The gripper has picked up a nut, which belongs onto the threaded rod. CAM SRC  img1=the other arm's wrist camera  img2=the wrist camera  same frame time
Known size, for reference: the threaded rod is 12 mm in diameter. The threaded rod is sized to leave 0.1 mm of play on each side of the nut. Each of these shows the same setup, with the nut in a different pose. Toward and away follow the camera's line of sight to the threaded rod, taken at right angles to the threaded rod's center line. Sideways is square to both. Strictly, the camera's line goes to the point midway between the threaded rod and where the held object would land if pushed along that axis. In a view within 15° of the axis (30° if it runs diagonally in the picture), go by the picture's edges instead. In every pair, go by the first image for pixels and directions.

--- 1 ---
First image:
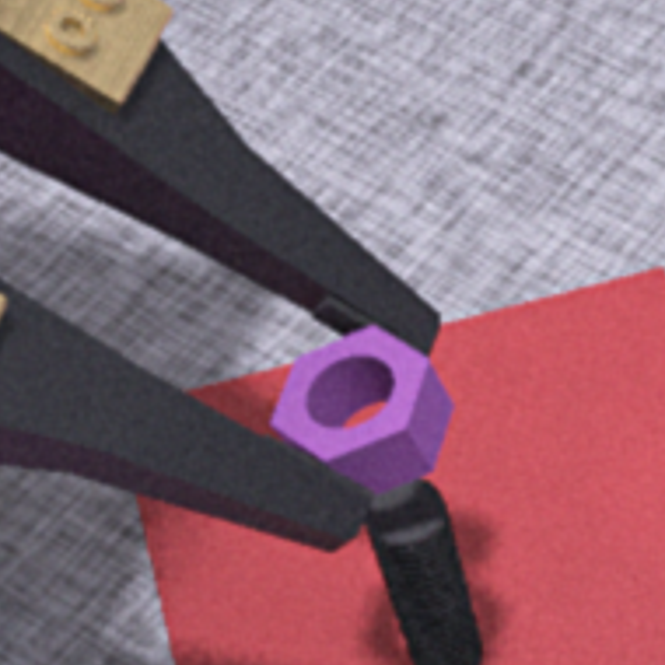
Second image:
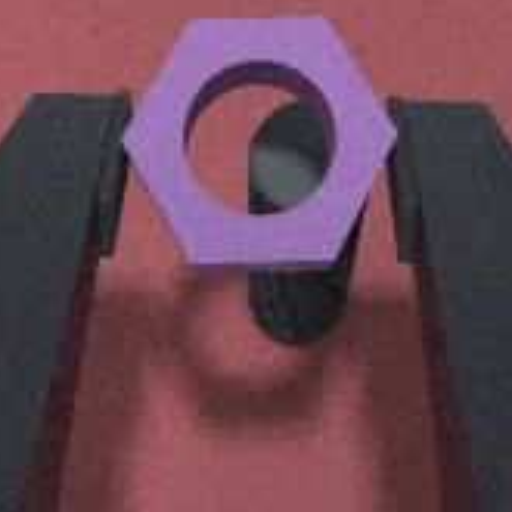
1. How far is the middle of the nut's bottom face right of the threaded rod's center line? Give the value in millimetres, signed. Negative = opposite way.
-0.3
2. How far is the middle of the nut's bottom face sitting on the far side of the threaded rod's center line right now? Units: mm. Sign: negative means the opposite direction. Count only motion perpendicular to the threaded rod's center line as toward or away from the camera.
6.1
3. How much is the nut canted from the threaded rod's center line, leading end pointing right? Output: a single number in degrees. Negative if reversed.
10.8
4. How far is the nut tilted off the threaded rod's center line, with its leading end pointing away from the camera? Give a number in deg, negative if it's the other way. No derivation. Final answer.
-5.9
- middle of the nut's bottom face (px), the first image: (379, 437)
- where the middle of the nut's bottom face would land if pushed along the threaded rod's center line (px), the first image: (390, 473)

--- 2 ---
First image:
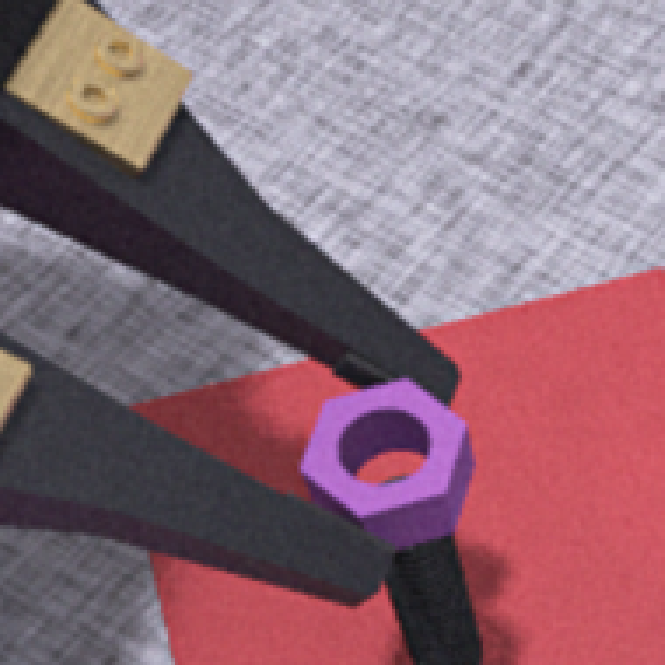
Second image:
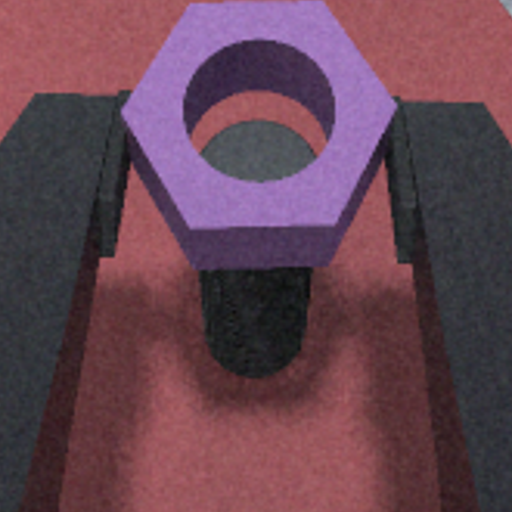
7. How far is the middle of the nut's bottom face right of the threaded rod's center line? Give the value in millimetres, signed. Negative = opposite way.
0.0
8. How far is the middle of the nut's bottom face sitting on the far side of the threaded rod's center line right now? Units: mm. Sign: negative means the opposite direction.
0.0
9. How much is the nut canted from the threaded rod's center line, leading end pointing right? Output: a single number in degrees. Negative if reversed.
0.0
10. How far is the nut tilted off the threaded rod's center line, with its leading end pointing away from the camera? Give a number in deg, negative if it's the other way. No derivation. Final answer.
0.0
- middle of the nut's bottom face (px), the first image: (397, 488)
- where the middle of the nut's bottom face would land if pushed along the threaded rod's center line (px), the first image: (403, 507)

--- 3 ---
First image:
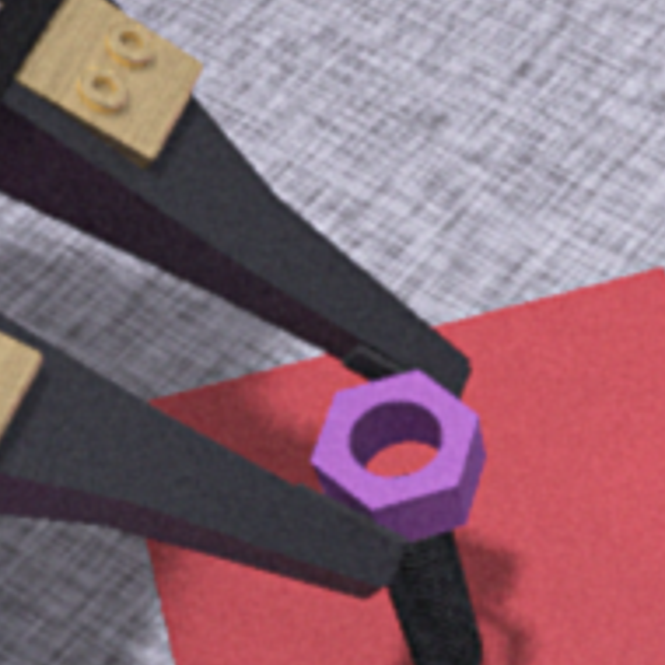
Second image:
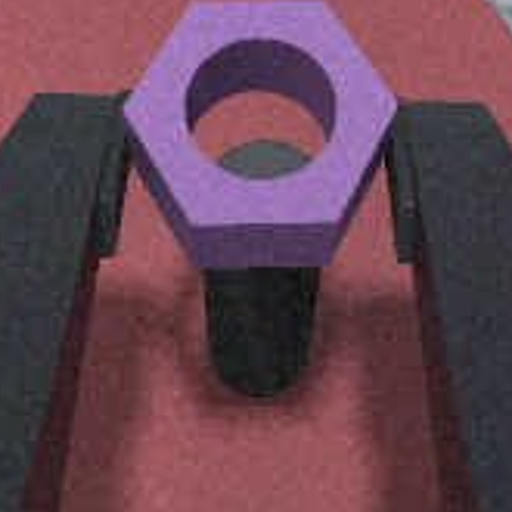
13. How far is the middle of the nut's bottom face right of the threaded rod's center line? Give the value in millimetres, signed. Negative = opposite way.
1.6
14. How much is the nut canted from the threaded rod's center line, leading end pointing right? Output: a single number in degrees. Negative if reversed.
-0.2
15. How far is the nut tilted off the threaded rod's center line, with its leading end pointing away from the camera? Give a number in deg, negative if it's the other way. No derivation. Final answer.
0.8
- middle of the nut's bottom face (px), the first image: (407, 480)
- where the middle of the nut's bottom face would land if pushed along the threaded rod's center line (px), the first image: (415, 505)

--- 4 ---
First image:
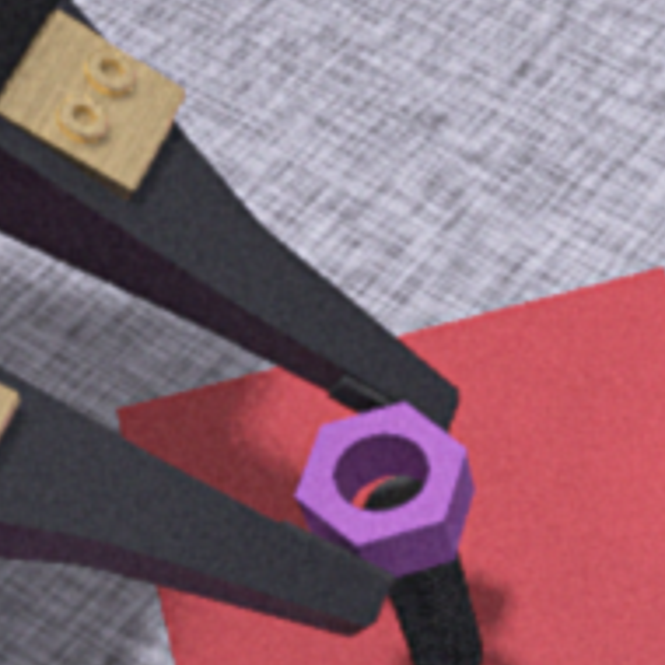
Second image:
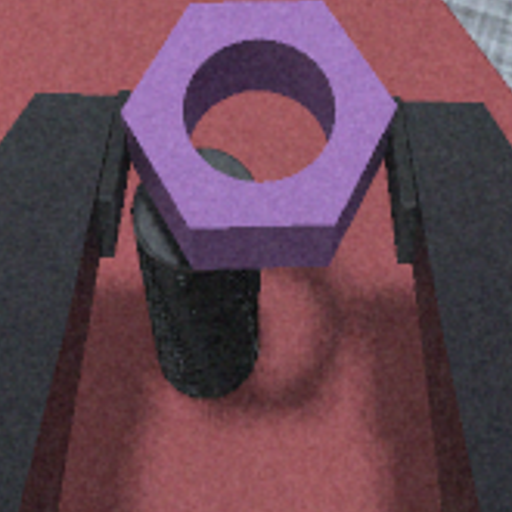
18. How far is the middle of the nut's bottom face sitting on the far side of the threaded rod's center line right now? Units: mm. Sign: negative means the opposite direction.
-5.5
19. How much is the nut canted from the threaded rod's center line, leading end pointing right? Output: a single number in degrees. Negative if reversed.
0.0
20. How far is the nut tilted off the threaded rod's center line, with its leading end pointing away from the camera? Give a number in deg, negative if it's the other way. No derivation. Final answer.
0.0
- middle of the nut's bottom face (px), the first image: (395, 514)
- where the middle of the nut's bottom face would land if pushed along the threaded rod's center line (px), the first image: (403, 542)

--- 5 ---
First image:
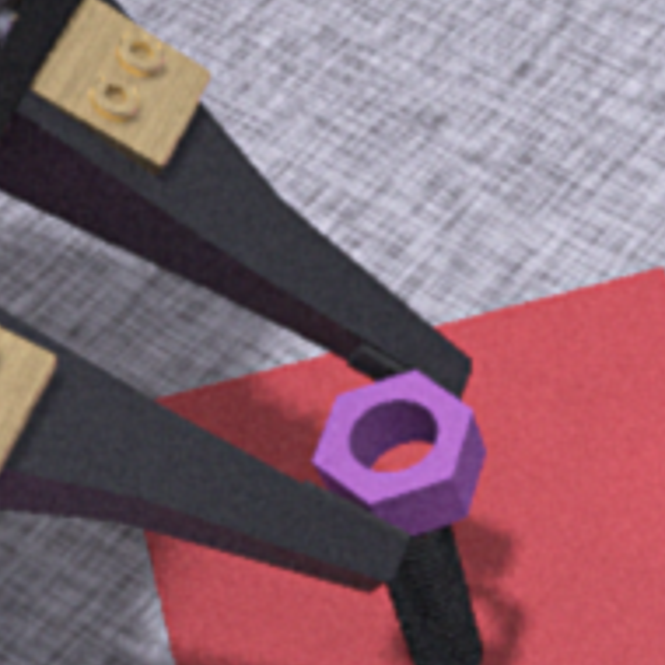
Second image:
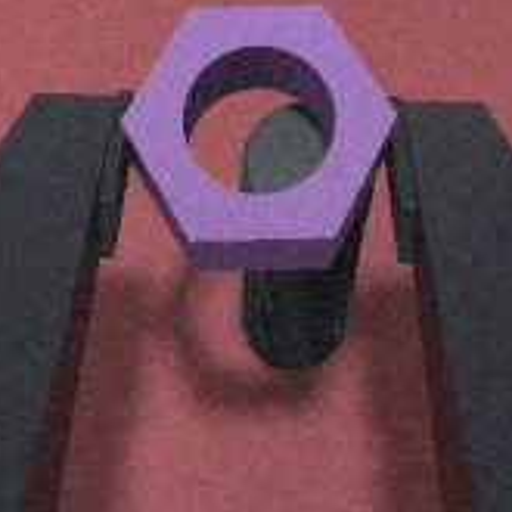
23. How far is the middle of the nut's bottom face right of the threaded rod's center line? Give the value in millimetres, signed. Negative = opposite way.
2.2
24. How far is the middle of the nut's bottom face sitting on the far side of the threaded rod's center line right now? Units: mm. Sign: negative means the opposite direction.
3.8
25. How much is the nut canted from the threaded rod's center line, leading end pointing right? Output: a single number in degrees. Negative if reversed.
4.2
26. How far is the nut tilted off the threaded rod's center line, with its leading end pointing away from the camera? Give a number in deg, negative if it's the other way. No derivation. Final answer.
-2.6
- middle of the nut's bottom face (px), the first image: (411, 478)
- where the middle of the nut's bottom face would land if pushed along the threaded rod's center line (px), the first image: (412, 482)
